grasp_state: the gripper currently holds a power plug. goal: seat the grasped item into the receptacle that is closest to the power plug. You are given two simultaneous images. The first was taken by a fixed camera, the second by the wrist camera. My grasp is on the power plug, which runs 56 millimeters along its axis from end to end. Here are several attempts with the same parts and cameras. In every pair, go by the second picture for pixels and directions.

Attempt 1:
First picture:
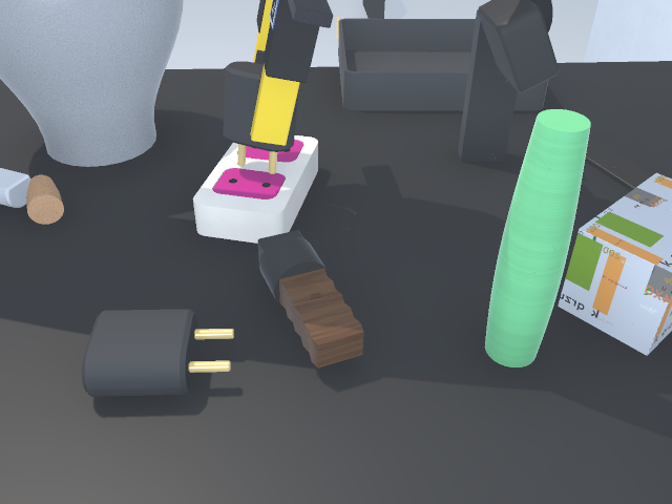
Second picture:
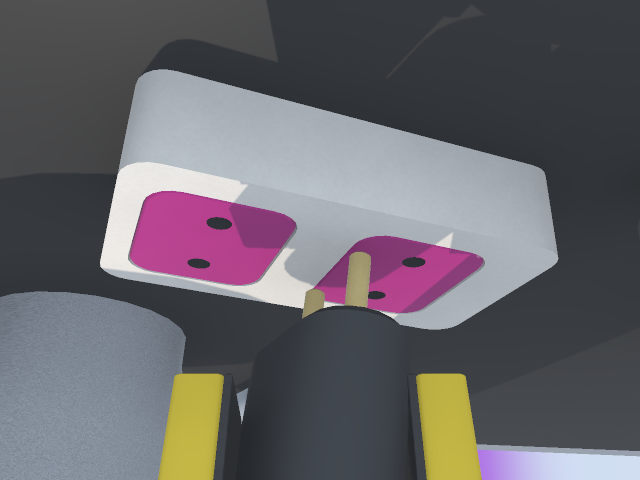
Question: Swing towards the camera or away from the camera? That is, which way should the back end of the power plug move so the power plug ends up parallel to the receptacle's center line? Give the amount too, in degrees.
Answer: Away, 7°
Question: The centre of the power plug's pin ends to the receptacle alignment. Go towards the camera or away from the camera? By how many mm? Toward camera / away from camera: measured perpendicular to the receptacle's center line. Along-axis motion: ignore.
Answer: Away, 5.4 mm

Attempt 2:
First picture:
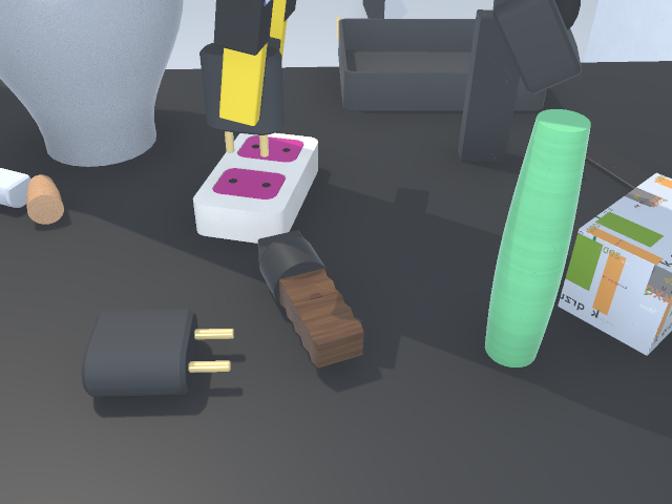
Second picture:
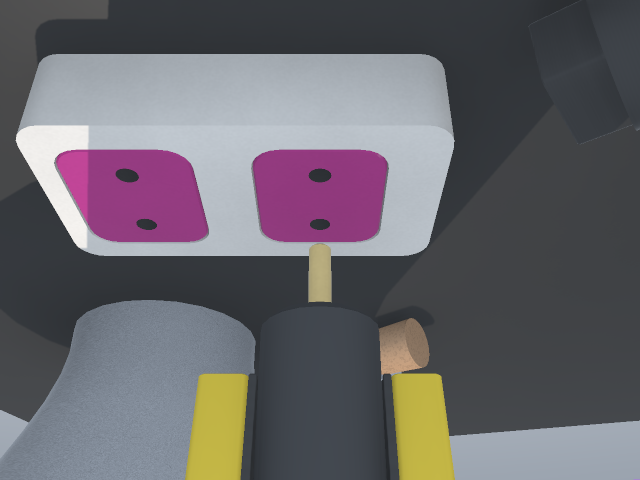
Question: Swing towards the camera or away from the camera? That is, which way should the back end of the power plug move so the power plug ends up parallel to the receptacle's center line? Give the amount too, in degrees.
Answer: 0°
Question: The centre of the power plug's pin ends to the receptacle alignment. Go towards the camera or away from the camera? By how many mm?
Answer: 0.0 mm

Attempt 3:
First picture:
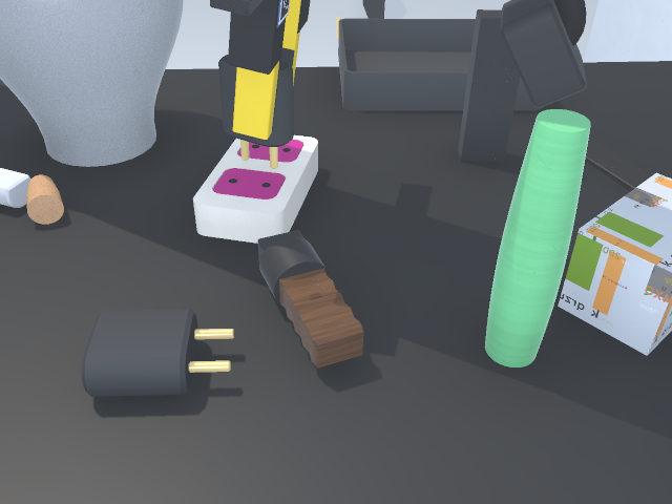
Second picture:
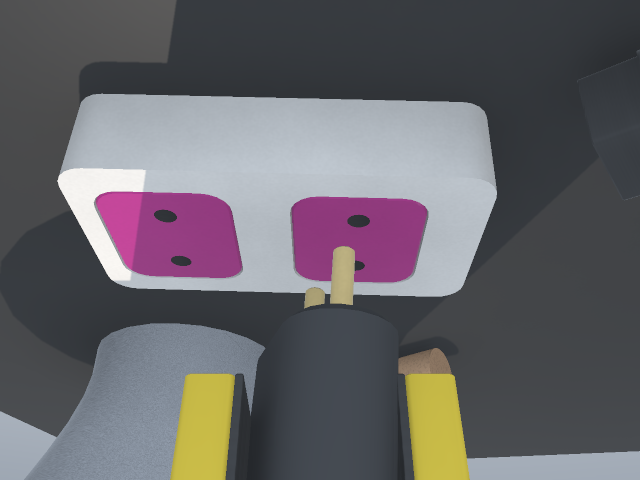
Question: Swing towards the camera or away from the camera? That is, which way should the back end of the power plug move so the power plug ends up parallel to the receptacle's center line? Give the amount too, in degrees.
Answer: 0°
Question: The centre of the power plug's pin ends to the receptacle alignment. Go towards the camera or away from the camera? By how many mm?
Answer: Away, 4.5 mm

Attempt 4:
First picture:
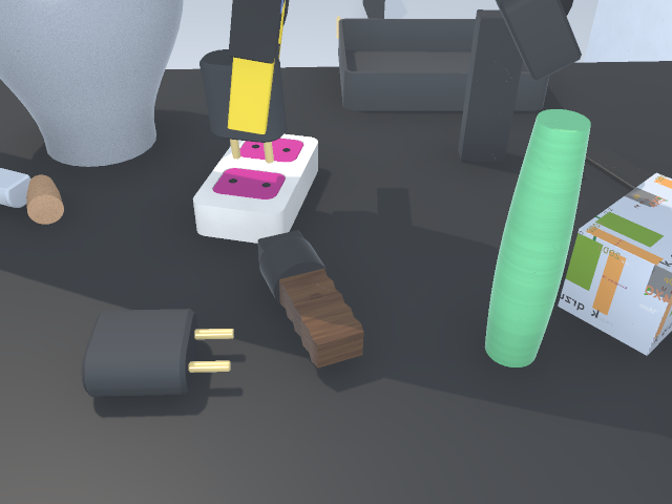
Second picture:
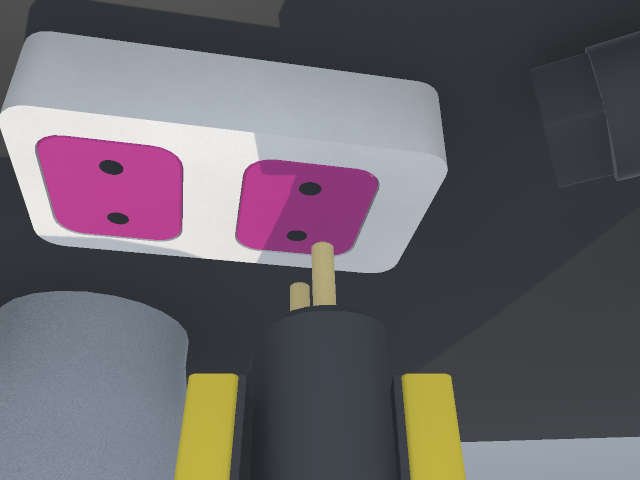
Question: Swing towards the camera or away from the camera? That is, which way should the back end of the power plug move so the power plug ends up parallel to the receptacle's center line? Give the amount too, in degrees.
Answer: Towards, 4°
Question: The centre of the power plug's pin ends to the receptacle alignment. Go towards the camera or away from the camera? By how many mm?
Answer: Away, 3.2 mm

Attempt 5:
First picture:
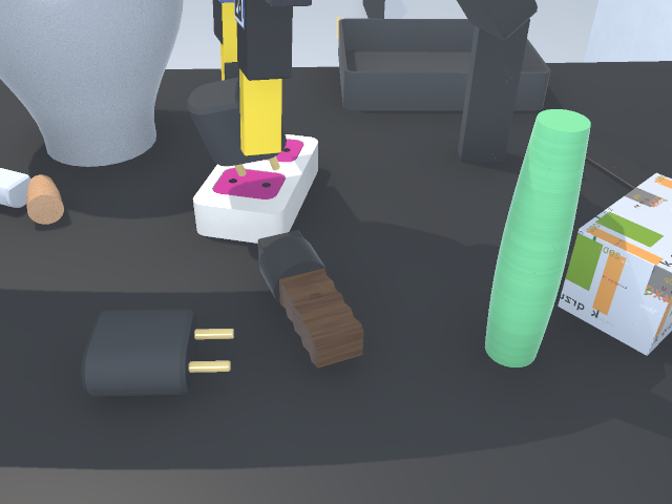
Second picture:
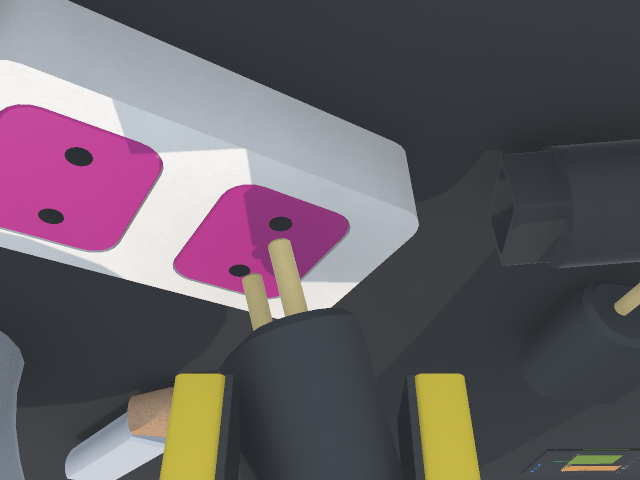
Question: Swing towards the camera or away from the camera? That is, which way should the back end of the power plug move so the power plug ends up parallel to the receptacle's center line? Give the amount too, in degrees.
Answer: Towards, 17°
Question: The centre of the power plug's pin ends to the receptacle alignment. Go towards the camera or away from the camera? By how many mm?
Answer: Away, 5.7 mm

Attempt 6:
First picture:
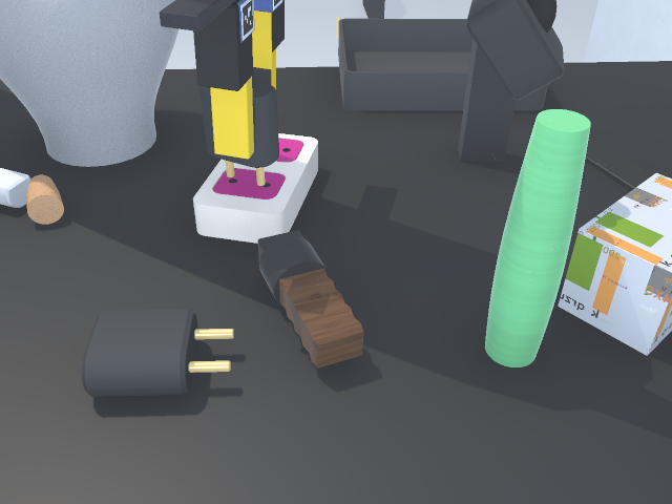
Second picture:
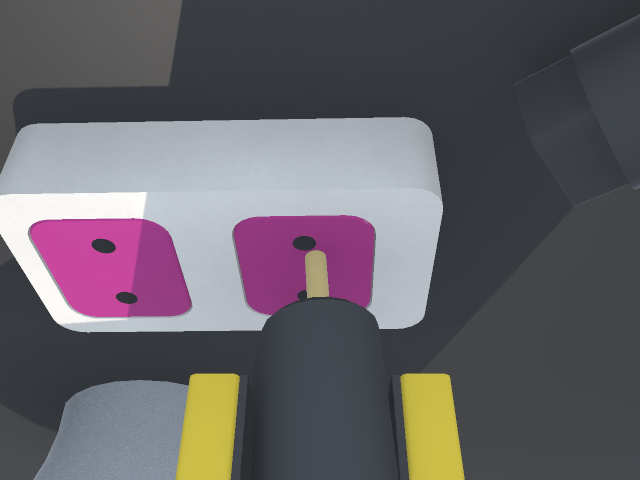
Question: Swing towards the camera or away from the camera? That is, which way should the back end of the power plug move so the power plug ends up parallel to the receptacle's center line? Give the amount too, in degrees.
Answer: Away, 1°
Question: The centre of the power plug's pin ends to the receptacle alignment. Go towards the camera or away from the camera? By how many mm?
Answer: Towards, 1.9 mm
